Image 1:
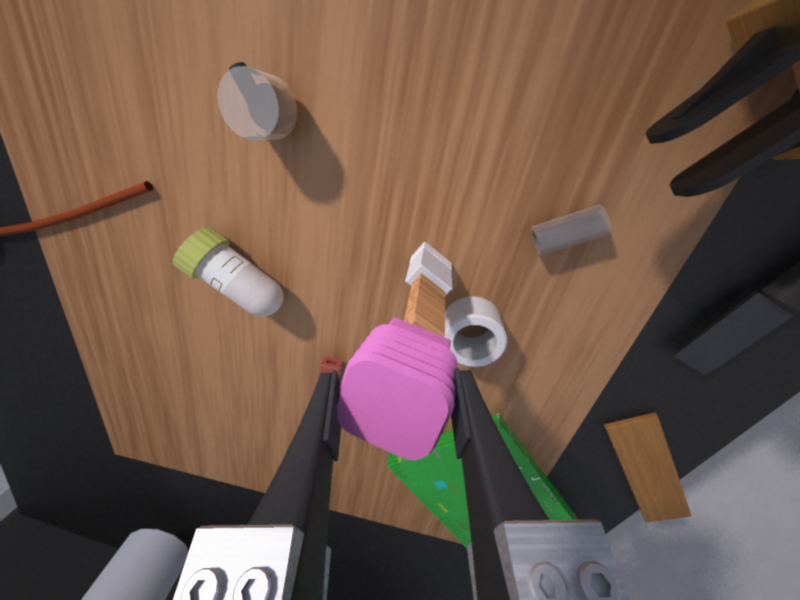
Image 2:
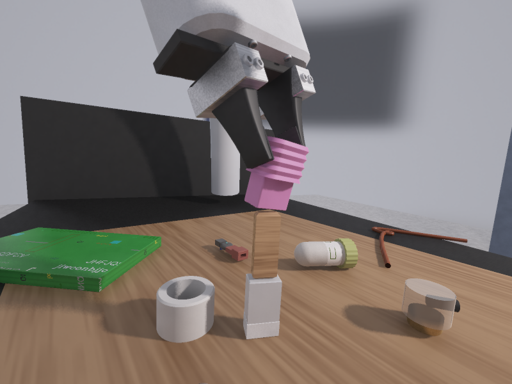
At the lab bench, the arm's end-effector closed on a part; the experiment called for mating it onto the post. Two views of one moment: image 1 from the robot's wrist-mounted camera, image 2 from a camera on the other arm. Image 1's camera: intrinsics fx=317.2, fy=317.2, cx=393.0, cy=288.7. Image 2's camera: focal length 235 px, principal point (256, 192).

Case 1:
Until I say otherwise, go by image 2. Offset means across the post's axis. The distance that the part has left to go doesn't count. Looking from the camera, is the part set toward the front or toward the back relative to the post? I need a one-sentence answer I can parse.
It is set toward the back.

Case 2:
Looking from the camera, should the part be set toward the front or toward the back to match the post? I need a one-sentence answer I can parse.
It should be set toward the front.

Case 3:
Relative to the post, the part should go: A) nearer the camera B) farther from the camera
A

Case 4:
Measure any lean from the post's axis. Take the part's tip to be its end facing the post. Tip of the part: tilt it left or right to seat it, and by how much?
Right by 11.2°

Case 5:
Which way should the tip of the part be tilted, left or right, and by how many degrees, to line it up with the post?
Right, 11.2 degrees

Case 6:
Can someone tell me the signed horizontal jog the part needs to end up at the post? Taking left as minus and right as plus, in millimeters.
+2 mm

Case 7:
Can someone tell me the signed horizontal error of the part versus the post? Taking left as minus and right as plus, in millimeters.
-2 mm
